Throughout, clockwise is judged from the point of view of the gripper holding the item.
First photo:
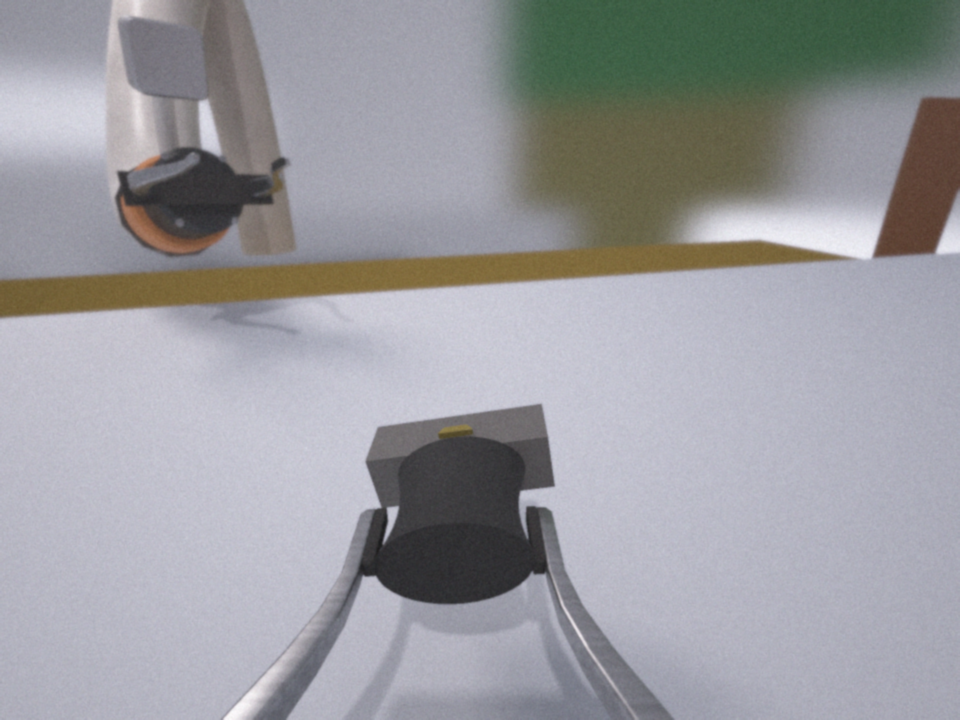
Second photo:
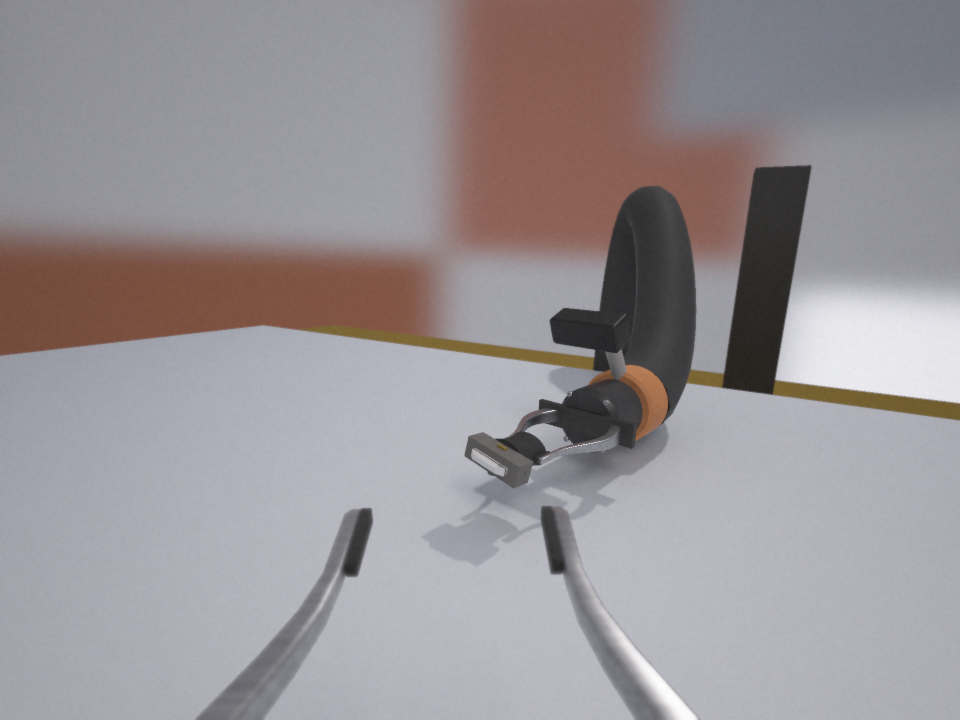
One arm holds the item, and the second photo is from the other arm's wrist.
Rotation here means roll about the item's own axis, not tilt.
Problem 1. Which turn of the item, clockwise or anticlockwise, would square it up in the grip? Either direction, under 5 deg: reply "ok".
clockwise

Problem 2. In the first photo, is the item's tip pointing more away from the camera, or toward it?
away
